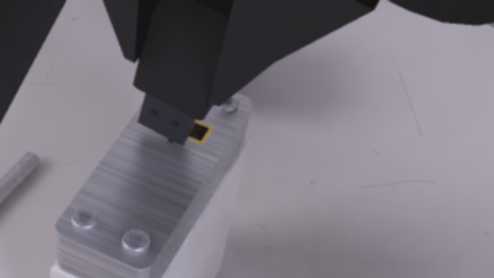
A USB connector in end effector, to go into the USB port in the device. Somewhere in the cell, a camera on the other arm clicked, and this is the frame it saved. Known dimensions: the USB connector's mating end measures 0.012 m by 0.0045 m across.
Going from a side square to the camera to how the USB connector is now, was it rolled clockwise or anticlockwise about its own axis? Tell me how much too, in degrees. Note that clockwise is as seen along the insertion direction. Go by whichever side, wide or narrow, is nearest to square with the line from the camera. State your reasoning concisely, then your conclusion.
Across its tip, its midline runs from [141, 116] to [186, 140]
Square to the camera, that would run from [139, 121] to [188, 136]
So it's rolled about 13° clockwise
Final answer: 13° clockwise
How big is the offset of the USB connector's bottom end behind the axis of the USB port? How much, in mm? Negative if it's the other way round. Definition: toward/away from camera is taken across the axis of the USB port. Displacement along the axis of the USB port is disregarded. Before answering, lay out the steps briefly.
Tip at [163, 128], USB port at [181, 125]
Gap along the axis ≈ 2.6 mm
Pushed straight in, it lands at [162, 136]
Its miss has a component of 13.1 px toward the viewer
Scale that way ≈ 3.11 px/mm
Offset = 13.1 / 3.11 = 4.2 mm
Final answer: -4.2
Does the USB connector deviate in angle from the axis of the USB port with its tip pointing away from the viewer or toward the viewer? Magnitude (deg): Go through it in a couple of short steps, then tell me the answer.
Tip at [163, 128]
30 mm back along its center line: [195, 27]
If it were straight, that would be at [175, 19]
The difference has a component of 4.9 px toward the viewer
At about 3.33 px/mm, that's 4.9 / 3.33 = 1.5 mm
Its top leans asin(1.5 / 30) = 3° that way, so its tip points away from the viewer
Final answer: 3° away
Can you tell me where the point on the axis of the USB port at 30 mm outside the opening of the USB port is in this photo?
[195, 18]
